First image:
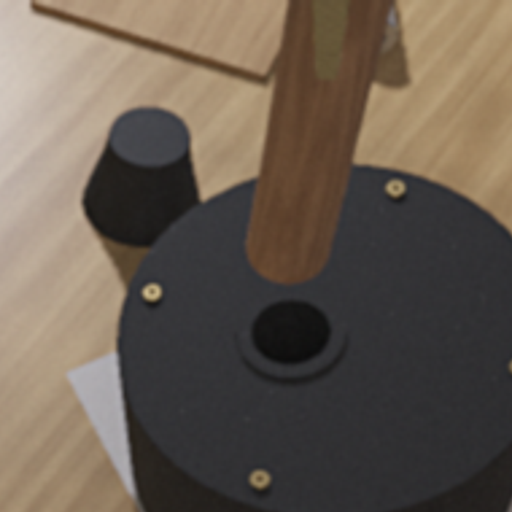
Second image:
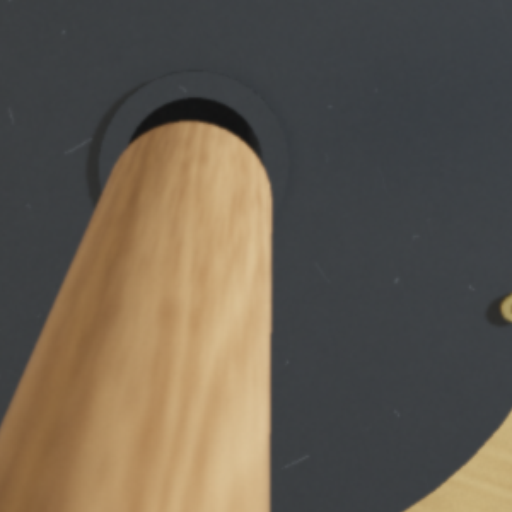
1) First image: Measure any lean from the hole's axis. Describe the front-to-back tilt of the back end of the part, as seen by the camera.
Leaning toward the camera

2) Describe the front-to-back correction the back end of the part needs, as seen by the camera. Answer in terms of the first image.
Leaning away from the camera

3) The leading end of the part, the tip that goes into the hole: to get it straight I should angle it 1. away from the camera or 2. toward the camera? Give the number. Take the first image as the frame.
2

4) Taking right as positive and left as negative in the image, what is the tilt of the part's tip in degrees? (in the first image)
-6°

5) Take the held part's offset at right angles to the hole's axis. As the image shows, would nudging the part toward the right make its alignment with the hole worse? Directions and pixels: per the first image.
No

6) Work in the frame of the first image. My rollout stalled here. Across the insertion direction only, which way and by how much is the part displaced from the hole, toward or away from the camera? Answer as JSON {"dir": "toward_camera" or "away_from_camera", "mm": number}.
{"dir": "toward_camera", "mm": 1.4}

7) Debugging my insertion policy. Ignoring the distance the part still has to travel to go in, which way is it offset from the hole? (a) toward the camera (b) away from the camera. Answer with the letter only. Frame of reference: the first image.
a
